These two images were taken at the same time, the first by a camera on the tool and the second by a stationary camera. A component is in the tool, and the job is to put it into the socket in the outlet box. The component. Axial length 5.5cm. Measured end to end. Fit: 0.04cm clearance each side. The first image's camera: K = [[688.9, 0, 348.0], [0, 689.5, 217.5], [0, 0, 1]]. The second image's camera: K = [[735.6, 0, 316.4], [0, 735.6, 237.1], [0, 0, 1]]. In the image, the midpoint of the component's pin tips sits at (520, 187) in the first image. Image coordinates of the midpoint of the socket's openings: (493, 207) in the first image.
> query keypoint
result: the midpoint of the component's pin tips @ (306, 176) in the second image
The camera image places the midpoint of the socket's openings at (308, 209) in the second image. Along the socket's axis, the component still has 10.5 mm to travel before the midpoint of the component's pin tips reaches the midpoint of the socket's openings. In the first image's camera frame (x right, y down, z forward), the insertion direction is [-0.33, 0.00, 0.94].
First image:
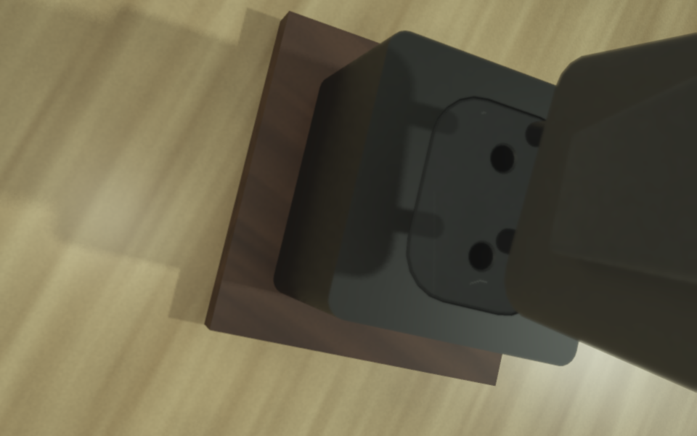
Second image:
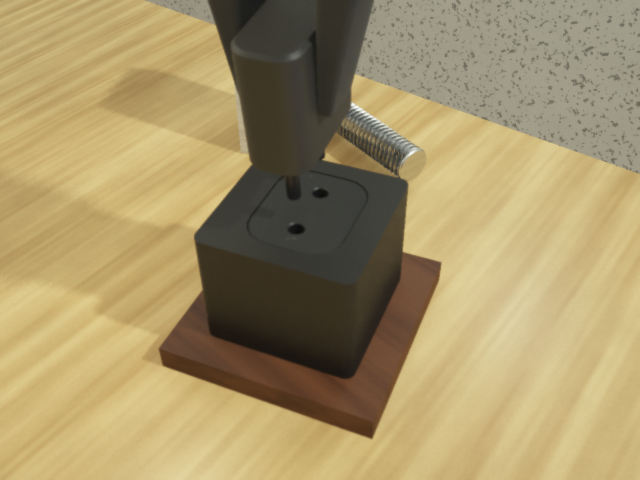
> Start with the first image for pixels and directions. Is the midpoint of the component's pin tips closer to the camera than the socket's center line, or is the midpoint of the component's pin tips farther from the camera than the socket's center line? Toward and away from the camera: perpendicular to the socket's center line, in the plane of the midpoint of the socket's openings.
Closer
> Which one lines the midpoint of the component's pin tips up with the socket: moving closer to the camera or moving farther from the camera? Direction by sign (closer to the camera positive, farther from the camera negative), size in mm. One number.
-0.8
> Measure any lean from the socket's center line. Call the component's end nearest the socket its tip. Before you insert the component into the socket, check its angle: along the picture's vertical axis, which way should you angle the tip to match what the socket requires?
Down
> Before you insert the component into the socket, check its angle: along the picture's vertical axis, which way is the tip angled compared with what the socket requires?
Up
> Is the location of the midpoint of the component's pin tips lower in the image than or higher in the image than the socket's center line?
Higher
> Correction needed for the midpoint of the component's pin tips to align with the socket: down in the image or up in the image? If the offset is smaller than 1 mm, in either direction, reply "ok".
Down
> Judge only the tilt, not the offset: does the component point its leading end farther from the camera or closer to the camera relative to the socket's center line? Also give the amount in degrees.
Farther, 2°
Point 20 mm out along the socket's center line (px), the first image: (558, 205)
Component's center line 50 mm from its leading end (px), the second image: (293, 31)
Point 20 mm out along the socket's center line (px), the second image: (307, 157)
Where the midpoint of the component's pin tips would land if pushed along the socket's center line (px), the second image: (307, 203)
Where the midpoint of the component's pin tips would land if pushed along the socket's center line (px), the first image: (488, 189)
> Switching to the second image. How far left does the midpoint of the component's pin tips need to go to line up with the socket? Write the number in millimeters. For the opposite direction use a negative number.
-0.4
